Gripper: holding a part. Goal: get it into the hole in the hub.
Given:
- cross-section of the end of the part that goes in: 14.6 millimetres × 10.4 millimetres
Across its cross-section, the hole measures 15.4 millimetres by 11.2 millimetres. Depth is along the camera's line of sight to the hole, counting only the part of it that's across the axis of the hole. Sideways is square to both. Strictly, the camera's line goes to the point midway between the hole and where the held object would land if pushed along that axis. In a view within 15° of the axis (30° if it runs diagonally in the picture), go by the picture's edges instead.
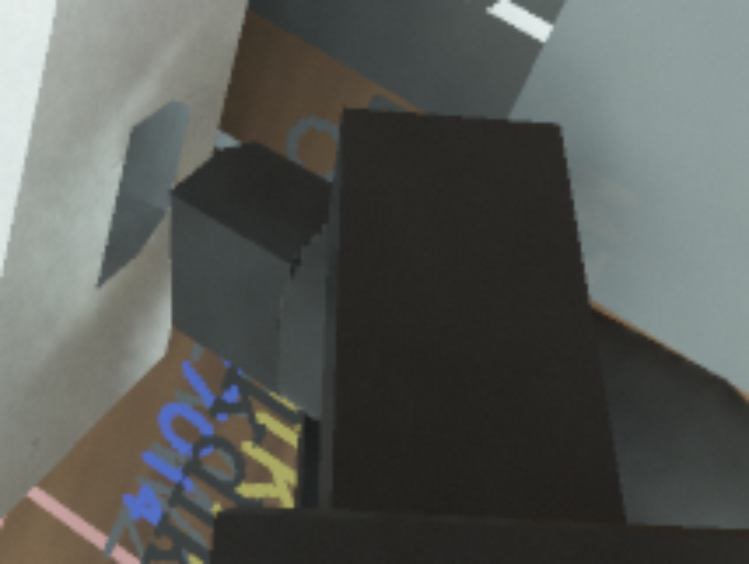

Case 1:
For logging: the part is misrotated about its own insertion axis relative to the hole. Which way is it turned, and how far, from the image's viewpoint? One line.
counterclockwise 18 degrees
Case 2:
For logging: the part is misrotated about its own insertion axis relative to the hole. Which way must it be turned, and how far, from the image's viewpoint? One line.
clockwise 18 degrees
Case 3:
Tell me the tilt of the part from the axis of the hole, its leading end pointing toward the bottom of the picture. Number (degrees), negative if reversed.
-6
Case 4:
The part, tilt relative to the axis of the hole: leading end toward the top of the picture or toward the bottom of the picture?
Up
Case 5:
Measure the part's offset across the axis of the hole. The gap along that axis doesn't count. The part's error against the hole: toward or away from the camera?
Toward
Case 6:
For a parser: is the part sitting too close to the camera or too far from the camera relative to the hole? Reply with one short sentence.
It is too close to the camera.
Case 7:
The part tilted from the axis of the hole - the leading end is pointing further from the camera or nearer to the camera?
Further
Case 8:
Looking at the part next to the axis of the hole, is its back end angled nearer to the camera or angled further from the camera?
Nearer
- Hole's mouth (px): (147, 183)
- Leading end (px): (212, 221)
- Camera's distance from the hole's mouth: 12.7 cm
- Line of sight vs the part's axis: 62°
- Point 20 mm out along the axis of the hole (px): (354, 273)
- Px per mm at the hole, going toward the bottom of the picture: 12.2
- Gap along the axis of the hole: 8.2 mm
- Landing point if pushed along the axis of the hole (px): (127, 184)
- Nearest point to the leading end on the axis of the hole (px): (230, 219)
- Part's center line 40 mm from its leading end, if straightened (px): (680, 426)
